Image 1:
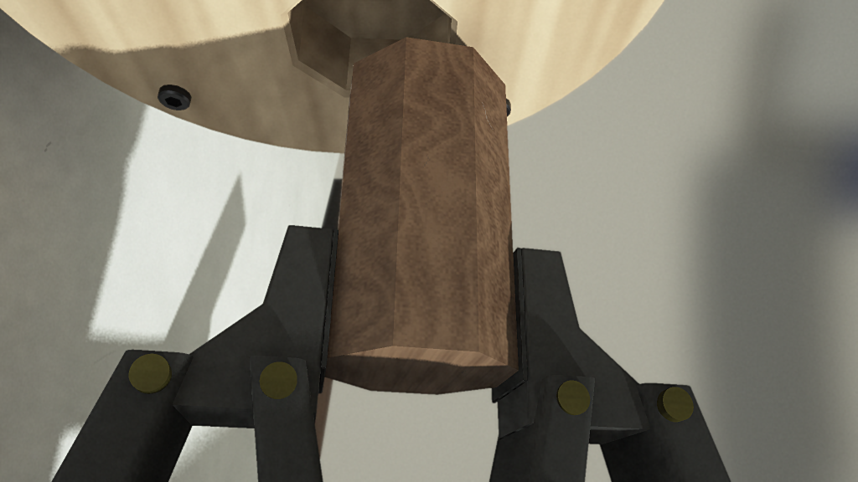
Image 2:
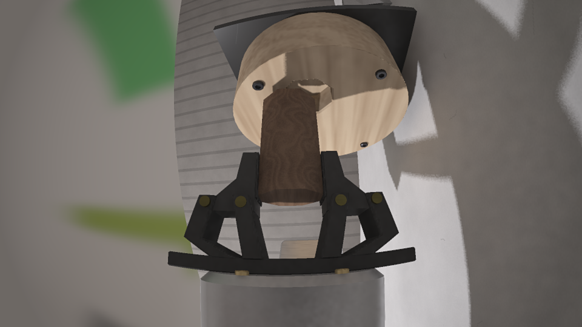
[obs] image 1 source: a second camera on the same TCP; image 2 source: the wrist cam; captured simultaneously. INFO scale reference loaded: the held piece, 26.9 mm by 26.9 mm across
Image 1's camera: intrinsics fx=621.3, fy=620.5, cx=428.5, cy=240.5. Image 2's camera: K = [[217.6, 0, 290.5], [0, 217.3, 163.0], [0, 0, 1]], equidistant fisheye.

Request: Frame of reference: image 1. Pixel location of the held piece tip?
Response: (425, 94)

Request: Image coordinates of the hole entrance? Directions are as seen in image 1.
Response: (371, 44)

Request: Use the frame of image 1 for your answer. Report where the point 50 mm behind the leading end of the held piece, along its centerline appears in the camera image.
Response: (418, 365)

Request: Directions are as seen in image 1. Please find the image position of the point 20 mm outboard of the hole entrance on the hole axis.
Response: (364, 135)

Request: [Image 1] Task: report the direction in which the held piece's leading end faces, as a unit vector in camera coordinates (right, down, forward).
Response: [0.02, -0.90, 0.44]

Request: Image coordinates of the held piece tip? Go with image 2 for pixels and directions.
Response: (289, 105)

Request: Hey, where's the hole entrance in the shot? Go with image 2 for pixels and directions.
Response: (307, 98)

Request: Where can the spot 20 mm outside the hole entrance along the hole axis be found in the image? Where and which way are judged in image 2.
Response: (309, 127)

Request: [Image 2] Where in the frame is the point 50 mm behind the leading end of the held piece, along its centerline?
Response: (290, 195)

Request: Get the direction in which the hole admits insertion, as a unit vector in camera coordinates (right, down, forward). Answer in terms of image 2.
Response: [-0.02, -0.91, 0.42]

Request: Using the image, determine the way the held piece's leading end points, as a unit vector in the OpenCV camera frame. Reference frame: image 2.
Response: [-0.02, -0.91, 0.42]

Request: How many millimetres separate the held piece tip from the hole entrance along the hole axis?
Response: 7.5 mm

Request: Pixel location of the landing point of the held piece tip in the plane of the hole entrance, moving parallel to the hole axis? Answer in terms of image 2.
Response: (289, 95)

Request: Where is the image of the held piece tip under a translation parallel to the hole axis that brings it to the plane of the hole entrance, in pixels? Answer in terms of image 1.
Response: (426, 62)

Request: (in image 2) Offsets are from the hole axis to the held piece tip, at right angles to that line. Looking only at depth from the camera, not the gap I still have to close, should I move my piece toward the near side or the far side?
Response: Toward the far side.

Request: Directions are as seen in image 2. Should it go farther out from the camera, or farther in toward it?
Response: Farther out from the camera, 3.1 mm.

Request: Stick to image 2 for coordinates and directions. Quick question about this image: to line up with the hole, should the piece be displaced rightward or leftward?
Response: It should be displaced rightward.

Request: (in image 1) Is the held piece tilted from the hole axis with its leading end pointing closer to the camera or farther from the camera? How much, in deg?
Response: 0 degrees

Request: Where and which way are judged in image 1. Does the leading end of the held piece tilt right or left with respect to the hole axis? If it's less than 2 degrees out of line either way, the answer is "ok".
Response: ok
